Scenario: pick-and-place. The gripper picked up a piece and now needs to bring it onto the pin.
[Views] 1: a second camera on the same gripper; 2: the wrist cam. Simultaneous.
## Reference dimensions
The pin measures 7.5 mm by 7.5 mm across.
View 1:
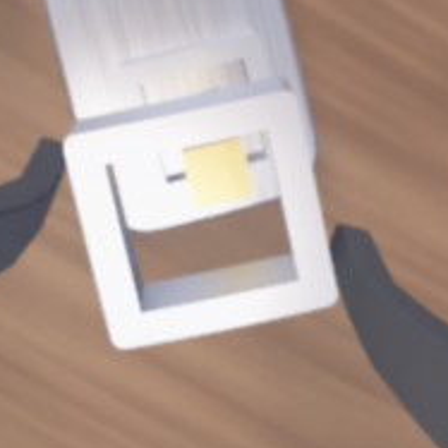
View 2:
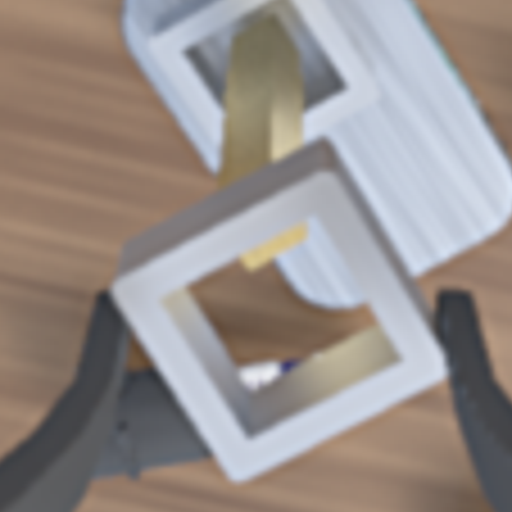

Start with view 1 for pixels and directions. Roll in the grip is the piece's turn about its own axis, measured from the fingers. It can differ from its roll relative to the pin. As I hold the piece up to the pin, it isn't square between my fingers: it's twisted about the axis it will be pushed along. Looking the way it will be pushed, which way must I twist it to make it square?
Clockwise
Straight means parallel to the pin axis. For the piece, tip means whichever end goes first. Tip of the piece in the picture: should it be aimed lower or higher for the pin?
lower
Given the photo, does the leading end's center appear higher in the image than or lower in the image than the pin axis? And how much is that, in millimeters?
Lower, 0.3 mm
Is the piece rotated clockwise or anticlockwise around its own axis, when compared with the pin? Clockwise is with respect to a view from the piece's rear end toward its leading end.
Clockwise
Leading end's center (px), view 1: x=201, y=199
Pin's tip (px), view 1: x=218, y=174
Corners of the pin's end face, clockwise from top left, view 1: x=181, y=153, x=240, y=138, x=255, y=195, x=196, y=211
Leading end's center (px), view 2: x=281, y=285
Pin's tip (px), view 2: x=260, y=229
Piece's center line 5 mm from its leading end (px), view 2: x=281, y=309
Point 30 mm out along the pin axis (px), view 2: x=255, y=396
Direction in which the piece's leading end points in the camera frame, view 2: [0.00, -0.20, 0.98]
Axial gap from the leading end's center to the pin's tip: 13.1 mm
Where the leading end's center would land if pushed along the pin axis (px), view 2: x=281, y=220
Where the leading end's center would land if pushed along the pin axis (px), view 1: x=198, y=177
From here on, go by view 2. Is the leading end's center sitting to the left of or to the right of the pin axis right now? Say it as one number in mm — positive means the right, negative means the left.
2.3
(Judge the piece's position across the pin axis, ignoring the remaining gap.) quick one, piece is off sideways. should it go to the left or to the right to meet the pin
to the left
